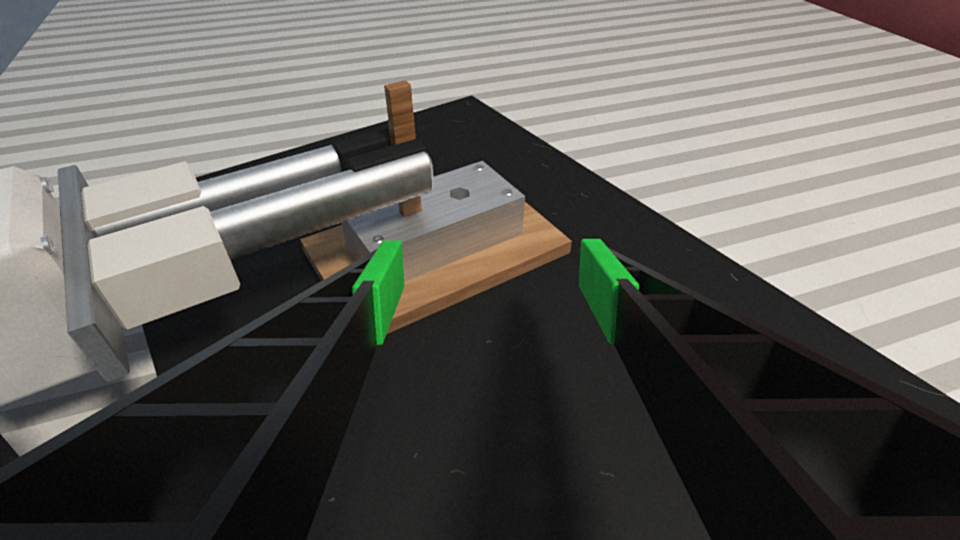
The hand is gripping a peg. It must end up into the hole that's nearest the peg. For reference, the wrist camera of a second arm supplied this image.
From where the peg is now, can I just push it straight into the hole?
Yes. It's lined up and straight, so guide it straight in.
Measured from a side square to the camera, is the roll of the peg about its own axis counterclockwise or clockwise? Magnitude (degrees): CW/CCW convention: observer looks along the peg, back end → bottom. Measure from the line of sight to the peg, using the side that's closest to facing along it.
counterclockwise, 23°
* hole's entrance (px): [410, 210]
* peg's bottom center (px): [410, 210]
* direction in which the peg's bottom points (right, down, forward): [-0.01, 0.73, 0.68]
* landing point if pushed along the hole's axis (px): [410, 210]
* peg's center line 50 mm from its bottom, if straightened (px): [398, 97]
